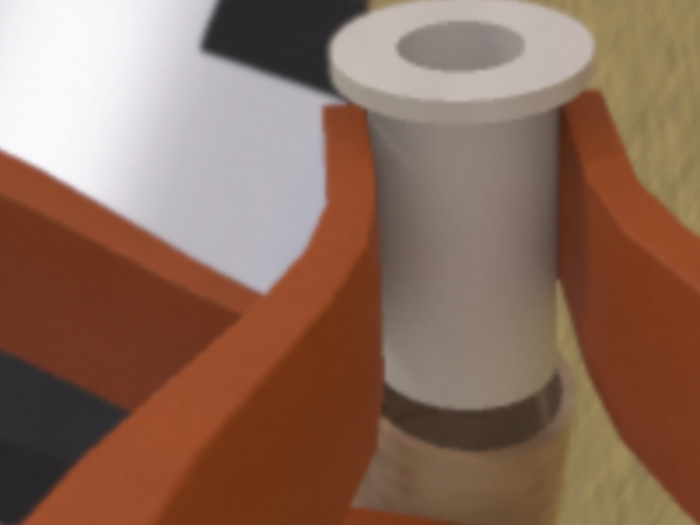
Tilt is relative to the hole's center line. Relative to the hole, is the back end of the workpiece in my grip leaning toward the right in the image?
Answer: No

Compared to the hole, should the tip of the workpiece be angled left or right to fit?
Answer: Left.

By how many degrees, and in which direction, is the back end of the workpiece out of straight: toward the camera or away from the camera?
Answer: 8°, away from the camera

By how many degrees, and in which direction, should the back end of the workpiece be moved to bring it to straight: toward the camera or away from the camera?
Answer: 8°, toward the camera

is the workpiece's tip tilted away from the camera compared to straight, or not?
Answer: no
